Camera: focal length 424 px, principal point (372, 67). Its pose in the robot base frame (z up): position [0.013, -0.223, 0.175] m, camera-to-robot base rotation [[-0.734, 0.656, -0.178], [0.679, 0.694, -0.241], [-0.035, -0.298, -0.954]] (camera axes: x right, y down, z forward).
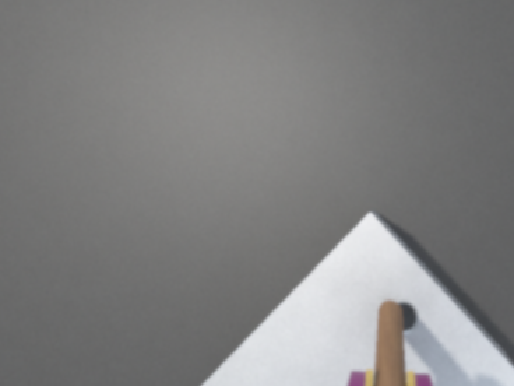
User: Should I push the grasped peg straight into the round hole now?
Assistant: Not yet. Tilt the grasped peg's back end 10° up in the image, pivoting on its tip. Move the grasped peg 4.2 mm right and 2.8 mm down in the image. Then guide it straight in.
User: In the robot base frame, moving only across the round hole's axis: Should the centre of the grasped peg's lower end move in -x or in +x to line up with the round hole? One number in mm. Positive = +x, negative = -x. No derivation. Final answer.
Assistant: -1.1
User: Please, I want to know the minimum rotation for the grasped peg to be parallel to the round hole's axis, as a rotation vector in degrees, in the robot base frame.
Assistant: [7, -7, 0]
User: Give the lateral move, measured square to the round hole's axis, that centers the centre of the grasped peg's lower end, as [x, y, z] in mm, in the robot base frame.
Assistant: [-1.1, 4.9, 0.0]
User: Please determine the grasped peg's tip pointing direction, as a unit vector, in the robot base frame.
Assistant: [-0.13, -0.13, -0.98]
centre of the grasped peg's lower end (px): (390, 313)
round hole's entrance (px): (404, 317)
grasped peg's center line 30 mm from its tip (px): (390, 376)
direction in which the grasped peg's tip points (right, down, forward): [0.04, 0.12, 0.99]
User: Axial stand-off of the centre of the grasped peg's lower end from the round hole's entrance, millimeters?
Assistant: Unclear when looking along the axis: roughly 1 to 17 mm. A look from the side would settle it.
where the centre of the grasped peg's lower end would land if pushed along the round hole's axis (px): (390, 306)
